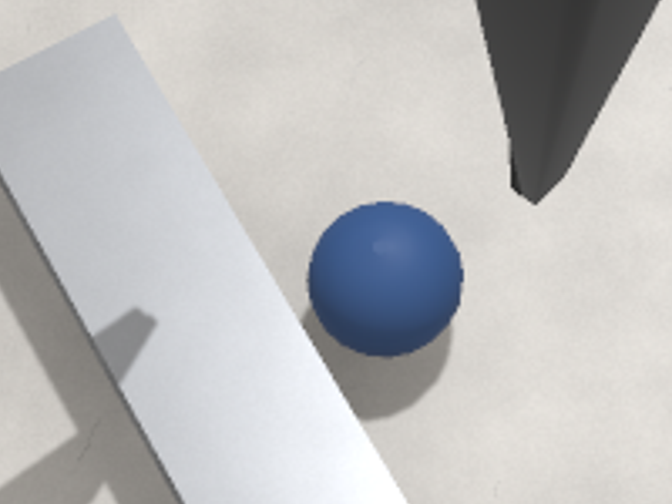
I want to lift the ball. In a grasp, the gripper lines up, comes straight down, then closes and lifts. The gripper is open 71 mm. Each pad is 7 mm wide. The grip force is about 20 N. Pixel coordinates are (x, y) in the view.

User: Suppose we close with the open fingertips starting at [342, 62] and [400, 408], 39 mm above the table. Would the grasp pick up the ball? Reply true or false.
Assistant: false
